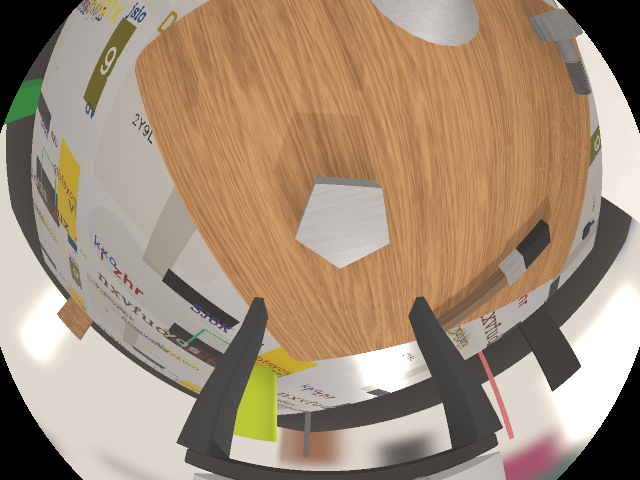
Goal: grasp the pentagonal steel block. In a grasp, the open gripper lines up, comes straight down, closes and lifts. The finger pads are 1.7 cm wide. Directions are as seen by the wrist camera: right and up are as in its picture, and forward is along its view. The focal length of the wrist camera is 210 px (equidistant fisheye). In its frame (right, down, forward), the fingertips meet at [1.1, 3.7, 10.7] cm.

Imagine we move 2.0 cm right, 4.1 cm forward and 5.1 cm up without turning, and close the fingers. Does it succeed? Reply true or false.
false

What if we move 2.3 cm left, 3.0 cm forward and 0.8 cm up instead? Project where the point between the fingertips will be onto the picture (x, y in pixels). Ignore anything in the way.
[302, 284]

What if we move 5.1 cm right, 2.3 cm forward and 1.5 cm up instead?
[412, 273]
